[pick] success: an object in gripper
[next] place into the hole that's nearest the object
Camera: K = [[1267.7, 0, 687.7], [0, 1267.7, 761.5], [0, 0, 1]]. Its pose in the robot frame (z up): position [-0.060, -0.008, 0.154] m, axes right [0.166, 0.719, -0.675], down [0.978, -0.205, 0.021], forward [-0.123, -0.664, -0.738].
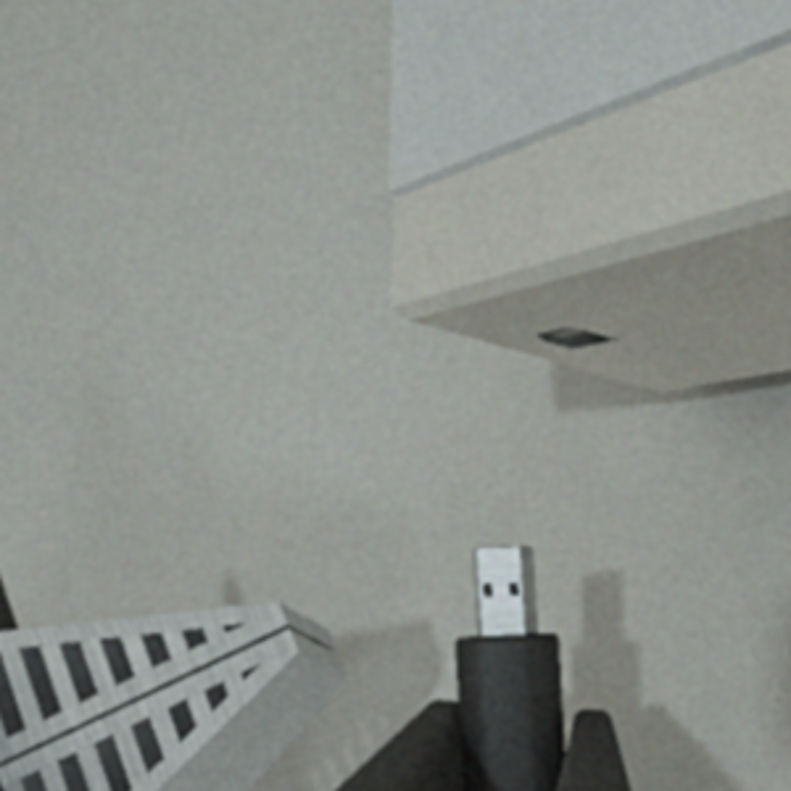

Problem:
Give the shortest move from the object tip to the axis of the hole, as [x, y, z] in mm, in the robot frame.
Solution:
[1.9, 6.7, -5.5]
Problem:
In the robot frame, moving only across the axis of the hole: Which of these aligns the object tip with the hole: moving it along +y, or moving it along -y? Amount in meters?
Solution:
+y, 0.0067 m
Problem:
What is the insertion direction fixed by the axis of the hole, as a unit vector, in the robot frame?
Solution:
[-0.96, 0.27, 0.00]
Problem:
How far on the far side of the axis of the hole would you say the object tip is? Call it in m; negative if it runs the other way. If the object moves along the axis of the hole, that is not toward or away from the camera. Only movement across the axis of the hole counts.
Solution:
+0.0017
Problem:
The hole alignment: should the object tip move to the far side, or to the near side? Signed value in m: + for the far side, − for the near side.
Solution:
-0.0017
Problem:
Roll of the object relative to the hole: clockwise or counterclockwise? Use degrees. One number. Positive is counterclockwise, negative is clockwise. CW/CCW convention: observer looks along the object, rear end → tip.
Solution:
-43.9
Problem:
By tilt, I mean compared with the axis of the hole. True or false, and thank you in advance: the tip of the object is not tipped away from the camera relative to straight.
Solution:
True
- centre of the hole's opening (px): (572, 337)
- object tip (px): (501, 547)
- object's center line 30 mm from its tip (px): (514, 764)
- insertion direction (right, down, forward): [0.04, -1.00, -0.06]
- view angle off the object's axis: 88.3 degrees
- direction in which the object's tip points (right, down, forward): [-0.04, -0.99, -0.14]
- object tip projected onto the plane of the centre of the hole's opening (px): (507, 336)
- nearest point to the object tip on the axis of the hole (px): (565, 549)
